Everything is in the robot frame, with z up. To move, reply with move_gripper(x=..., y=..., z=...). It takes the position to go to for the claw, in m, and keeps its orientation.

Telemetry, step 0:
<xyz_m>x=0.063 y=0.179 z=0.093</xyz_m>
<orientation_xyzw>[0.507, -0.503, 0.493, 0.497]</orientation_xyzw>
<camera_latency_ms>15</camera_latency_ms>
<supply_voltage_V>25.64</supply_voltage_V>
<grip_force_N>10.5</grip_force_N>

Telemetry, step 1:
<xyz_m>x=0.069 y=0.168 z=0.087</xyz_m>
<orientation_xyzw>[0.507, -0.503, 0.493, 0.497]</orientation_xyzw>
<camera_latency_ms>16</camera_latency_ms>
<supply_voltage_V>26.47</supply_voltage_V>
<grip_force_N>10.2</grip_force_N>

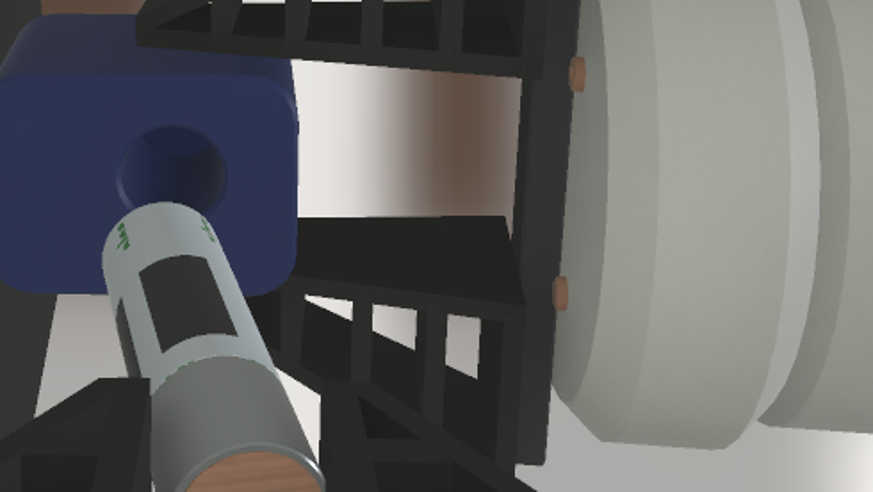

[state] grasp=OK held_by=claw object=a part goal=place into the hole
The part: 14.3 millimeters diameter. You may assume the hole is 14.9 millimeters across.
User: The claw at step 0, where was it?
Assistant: x=0.063 y=0.179 z=0.093
